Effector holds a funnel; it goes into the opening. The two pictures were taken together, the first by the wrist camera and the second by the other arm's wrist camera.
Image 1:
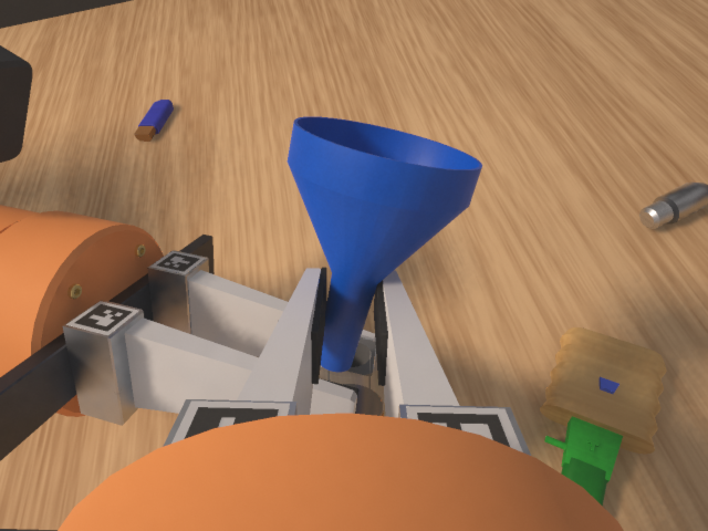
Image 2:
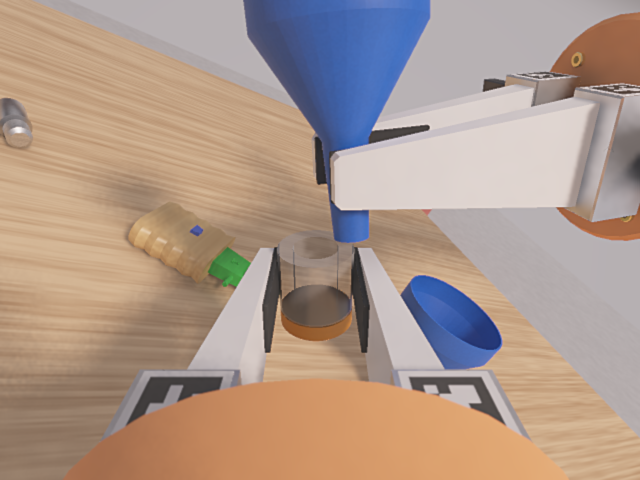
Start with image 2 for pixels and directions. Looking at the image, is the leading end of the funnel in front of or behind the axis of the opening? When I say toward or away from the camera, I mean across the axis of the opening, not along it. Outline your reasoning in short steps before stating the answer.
Image 2: tip at (351, 237), opening at (315, 247)
Image 1: tip at (334, 361), opening at (349, 353)
Let g be the gap along the axis, d the offset away from image 2's camera, and s the offset to the right in image 2
s ≈ 11.2 mm
In image 2 it looks 3.0 mm out along the axis: 0.87 g + 0.49 d - 0.02 s = 3.0
In image 1 it looks -4.7 mm across the axis (right is positive): 0.96 d - 0.29 s = -4.7
Solving: g = 4.6 mm, d = -1.5 mm
Answer: in front
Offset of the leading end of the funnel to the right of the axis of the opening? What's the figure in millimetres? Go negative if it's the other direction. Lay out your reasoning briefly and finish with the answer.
Tip at (351, 237), opening at (315, 247)
Gap along the axis ≈ 4.6 mm
Pushed straight in, it lands at (351, 250)
Its miss has a component of 35.4 px to the right
Scale that way ≈ 3.16 px/mm
Offset = 35.4 / 3.16 = 11.2 mm
Answer: 11.2
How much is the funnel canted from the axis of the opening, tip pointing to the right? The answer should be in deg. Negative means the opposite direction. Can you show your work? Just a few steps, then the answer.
Tip at (351, 237)
50 mm back along its center line: (340, 65)
If it were straight, that would be at (357, 65)
The difference has a component of 16.0 px to the left
At about 3.75 px/mm, that's 16.0 / 3.75 = 4.3 mm
Its rear end leans asin(4.3 / 50) = 5° that way, so its tip points to the right
Answer: 5
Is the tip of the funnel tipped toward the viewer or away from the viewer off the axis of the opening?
toward
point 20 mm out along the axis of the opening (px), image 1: (349, 301)
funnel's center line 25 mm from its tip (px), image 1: (351, 291)
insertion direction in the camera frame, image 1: [0.00, 0.91, 0.43]
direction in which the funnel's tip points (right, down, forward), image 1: [-0.21, 0.89, 0.39]
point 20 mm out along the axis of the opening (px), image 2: (315, 188)
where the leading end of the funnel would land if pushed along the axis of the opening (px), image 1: (334, 373)
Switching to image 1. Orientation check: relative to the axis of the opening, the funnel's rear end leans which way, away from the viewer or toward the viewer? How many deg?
1° away
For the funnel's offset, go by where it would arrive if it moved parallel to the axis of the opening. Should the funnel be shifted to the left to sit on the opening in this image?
No
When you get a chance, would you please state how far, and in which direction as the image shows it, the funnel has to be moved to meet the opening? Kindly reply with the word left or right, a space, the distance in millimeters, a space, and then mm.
right 4.9 mm
